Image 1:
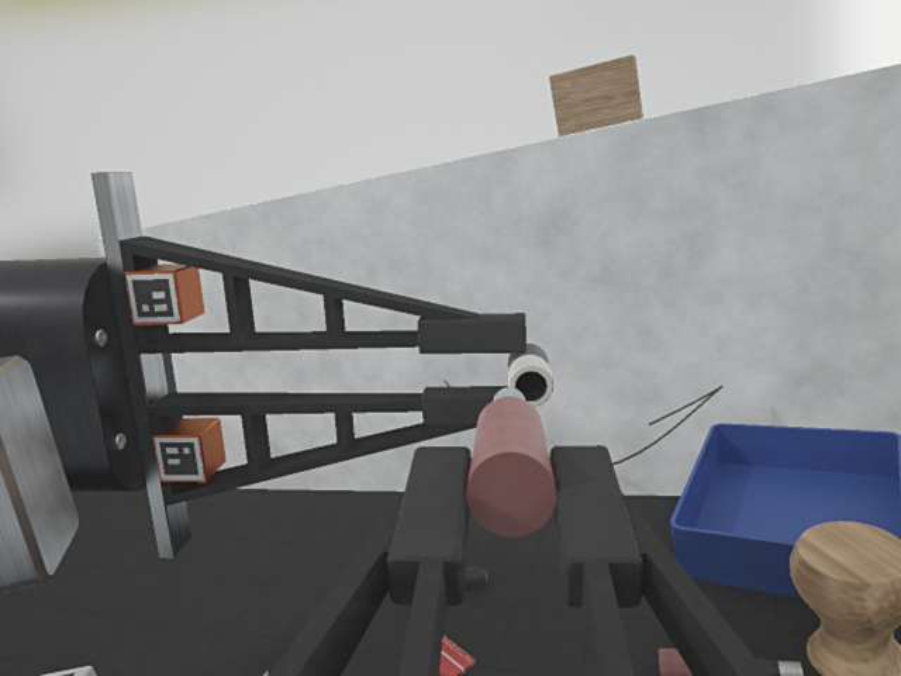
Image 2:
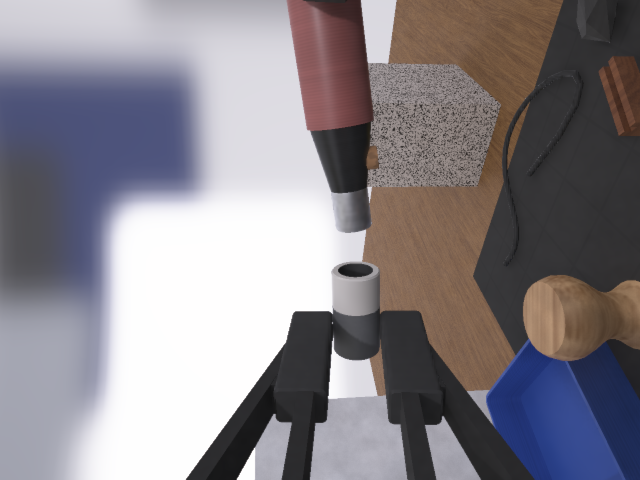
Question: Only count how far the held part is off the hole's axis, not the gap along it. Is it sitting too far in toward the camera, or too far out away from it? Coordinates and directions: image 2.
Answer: Too far in toward the camera
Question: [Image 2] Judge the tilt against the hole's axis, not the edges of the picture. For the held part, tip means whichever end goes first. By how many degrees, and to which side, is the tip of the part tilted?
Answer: 6° to the right
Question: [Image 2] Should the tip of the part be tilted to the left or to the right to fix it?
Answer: The tip should be tilted to the left.
